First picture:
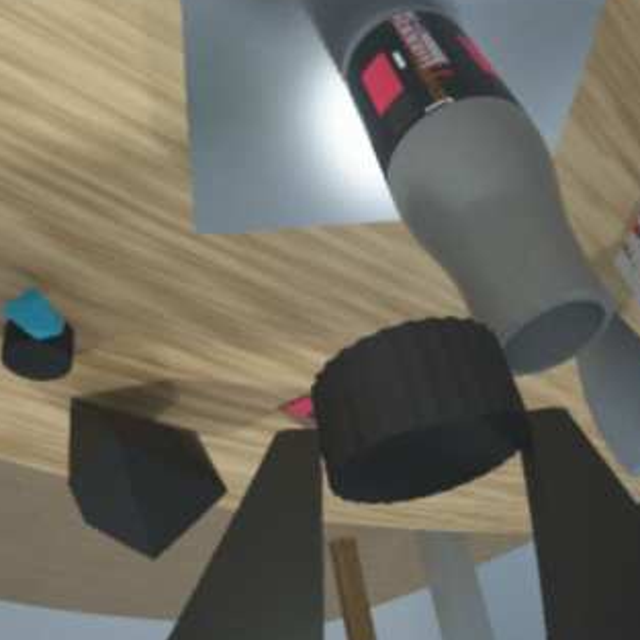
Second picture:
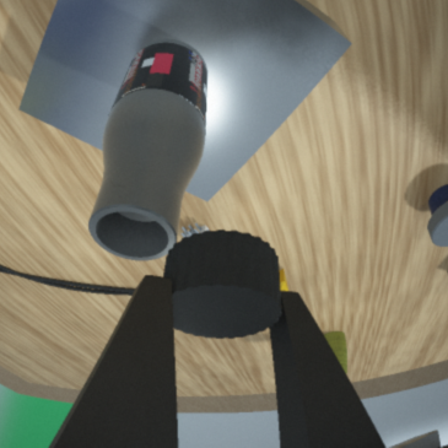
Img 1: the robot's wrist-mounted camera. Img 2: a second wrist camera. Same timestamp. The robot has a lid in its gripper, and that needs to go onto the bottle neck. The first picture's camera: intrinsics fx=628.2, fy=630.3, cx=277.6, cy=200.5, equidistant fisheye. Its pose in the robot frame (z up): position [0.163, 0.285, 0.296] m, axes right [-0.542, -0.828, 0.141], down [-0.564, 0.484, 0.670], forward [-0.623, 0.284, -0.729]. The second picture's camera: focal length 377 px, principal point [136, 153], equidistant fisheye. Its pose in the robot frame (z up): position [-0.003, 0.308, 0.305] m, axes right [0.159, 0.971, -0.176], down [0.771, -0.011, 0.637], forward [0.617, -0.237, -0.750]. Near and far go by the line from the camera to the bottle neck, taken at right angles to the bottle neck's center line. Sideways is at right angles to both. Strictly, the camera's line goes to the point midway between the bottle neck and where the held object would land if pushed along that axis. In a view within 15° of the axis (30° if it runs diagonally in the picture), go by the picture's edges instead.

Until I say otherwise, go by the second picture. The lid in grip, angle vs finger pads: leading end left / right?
Right
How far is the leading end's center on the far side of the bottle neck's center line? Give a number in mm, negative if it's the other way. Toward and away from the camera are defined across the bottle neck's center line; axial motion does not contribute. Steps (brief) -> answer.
The second picture: leading end at [222, 264], bottle neck at [131, 236]
The first picture: leading end at [406, 376], bottle neck at [554, 337]
Let g be the gap along the axis, d the offset away from the second picture's camera, and s the offset to the right in the second picture
s ≈ 23.8 mm
In the second picture it looks 2.3 mm out along the axis: 0.81 g + 0.58 d - 0.09 s = 2.3
In the first picture it looks -4.8 mm out along the axis: 0.9 g - 0.44 d - 0.07 s = -4.8
Solving: g = 0.2 mm, d = 7.4 mm
So: 7.4
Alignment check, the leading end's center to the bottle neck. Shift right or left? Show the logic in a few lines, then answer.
Leading end at [222, 264], bottle neck at [131, 236]
Gap along the axis ≈ 0.2 mm
Pushed straight on, it lands at [222, 264]
Its miss has a component of 93.7 px right
Scale that way ≈ 3.95 px/mm
Offset = 93.7 / 3.95 = 23.7 mm
So: Left
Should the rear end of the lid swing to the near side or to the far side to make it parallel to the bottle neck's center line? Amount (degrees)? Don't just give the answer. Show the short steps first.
Leading end at [222, 264]
10 mm back along its center line: [220, 298]
If it were straight, that would be at [220, 298]
The difference has a component of 0.0 px to the far side
At about 2.0 px/mm, that's 0.0 / 2.0 = 0.0 mm
Its rear end leans asin(0.0 / 10) = 0° that way
So: 0°
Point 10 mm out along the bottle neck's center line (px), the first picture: [578, 389]
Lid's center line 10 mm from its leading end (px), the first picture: [424, 433]
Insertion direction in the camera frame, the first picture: [-0.14, -0.67, 0.73]
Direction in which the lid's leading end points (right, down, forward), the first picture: [-0.14, -0.67, 0.73]
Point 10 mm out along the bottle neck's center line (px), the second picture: [123, 269]
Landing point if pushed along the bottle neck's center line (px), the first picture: [406, 375]
